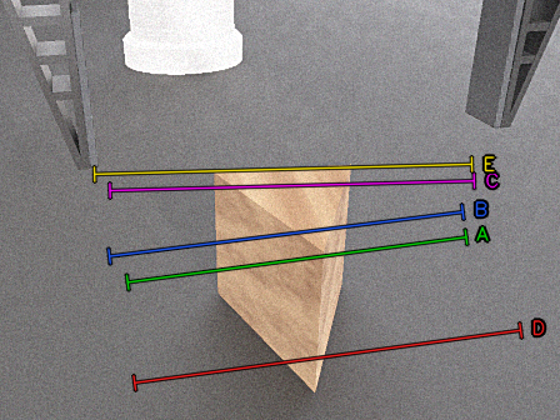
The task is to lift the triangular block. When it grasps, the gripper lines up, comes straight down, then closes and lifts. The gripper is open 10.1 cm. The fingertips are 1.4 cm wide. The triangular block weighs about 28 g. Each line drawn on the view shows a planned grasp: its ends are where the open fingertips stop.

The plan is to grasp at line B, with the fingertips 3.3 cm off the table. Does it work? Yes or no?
Yes
